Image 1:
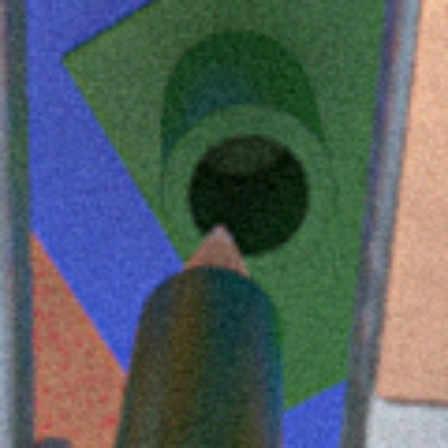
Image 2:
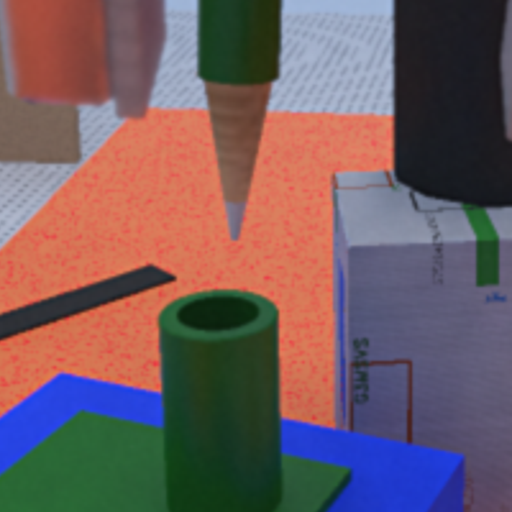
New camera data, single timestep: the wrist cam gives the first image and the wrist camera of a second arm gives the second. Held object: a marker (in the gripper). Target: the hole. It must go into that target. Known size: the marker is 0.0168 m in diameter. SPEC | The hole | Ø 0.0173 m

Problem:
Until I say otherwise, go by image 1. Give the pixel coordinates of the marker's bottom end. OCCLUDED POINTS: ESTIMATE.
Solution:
(220, 233)

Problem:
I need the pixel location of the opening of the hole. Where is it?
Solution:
(248, 197)

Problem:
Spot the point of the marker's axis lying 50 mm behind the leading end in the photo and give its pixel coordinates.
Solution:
(204, 393)

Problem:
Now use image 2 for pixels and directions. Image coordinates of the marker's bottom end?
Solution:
(234, 239)

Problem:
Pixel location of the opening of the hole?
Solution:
(218, 312)

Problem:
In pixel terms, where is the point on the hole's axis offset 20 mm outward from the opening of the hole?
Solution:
(215, 223)

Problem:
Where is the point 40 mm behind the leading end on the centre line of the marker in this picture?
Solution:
(239, 50)

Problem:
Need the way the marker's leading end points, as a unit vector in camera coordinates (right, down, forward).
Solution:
[-0.05, 0.97, 0.23]

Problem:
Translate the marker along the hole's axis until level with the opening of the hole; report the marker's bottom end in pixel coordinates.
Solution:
(236, 307)

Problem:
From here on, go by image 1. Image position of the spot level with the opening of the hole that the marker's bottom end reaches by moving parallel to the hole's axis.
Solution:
(217, 195)

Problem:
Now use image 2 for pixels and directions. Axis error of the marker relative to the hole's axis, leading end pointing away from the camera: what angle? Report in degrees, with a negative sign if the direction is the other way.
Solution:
-1

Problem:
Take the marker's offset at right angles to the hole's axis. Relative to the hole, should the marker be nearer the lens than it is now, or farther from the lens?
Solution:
Nearer

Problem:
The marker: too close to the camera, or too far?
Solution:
Too far

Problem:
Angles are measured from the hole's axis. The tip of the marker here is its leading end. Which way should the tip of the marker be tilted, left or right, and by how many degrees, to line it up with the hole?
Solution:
Right, 3 degrees

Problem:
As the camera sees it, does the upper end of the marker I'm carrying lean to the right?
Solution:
Yes

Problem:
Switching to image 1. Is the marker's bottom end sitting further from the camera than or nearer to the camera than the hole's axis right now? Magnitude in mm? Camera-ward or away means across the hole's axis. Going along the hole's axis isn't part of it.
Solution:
nearer, 0.6 mm

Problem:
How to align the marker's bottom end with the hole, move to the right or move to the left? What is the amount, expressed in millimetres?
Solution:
right, 4.3 mm
